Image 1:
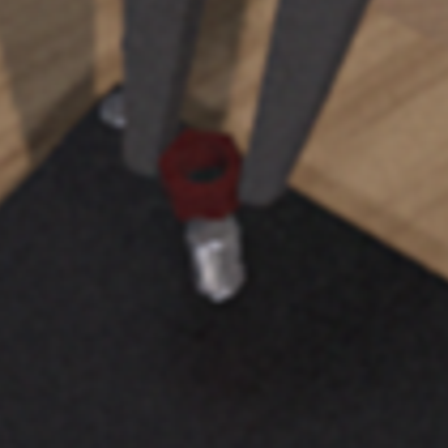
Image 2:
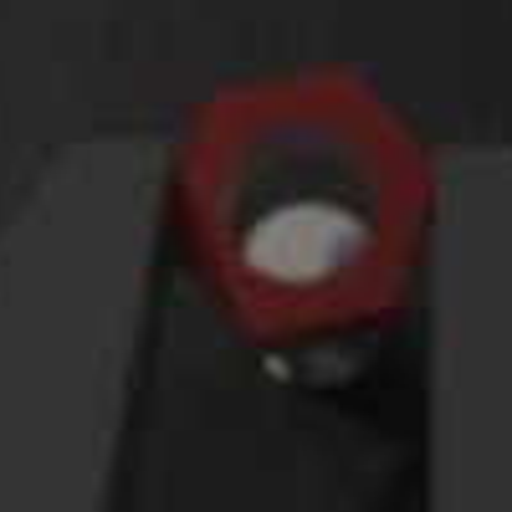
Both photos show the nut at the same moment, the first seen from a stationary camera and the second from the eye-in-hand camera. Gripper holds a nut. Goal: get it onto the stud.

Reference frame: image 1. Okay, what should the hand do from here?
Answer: It's lined up and straight, so guide it straight on.
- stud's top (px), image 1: [211, 226]
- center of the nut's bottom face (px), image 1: [206, 188]
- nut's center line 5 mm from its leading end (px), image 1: [204, 169]
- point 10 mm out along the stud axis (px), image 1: [207, 190]
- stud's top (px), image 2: [309, 272]
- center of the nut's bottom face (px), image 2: [305, 228]
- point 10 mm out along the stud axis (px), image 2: [304, 232]
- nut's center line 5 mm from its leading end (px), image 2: [301, 206]
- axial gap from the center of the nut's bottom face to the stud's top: 10.7 mm
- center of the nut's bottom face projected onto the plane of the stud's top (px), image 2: [311, 270]
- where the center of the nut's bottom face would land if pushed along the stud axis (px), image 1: [211, 227]
